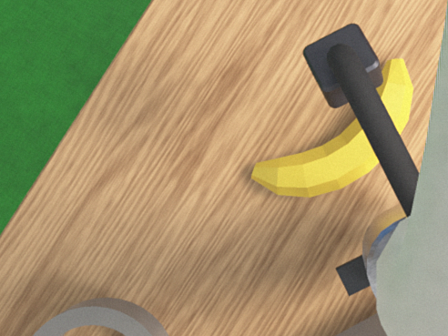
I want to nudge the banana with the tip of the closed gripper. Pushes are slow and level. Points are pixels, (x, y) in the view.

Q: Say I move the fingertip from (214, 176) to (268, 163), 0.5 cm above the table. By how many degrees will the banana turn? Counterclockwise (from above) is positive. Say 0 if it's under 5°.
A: 0
